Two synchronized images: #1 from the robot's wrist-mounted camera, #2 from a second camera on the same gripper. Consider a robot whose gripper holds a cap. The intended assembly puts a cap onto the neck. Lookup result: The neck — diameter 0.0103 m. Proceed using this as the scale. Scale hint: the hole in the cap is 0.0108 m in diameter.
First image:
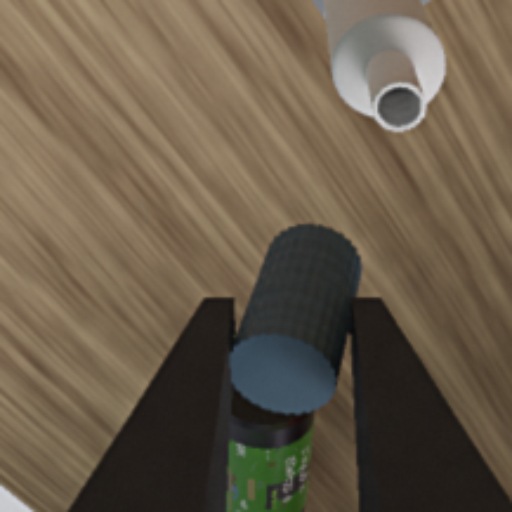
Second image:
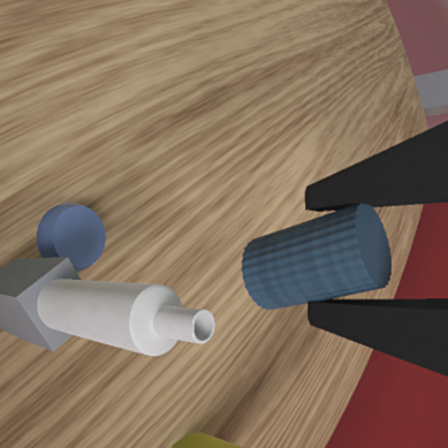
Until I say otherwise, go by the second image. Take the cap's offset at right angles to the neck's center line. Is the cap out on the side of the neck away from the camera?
No
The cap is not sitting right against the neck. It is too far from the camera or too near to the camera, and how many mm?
Too near to the camera, by 16.2 mm.
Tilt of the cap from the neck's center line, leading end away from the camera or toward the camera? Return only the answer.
Away
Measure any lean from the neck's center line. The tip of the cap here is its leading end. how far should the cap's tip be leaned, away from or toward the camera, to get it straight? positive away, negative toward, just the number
-4.7°
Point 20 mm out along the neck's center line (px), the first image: [412, 156]
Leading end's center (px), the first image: [314, 263]
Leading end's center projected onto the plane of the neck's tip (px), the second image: [167, 272]
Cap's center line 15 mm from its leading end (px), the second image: [324, 258]
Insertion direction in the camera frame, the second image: [-0.63, 0.05, 0.78]
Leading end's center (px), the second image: [265, 273]
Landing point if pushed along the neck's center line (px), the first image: [311, 170]
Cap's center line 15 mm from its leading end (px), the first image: [296, 323]
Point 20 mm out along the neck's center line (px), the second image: [259, 333]
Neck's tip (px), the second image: [203, 326]
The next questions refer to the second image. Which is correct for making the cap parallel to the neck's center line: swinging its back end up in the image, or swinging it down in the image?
Down
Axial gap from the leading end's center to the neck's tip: 31.3 mm
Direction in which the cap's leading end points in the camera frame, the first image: [0.20, -0.65, 0.73]
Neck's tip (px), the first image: [399, 107]
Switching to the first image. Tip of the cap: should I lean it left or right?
Left.
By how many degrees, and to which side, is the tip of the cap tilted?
11.8° to the right
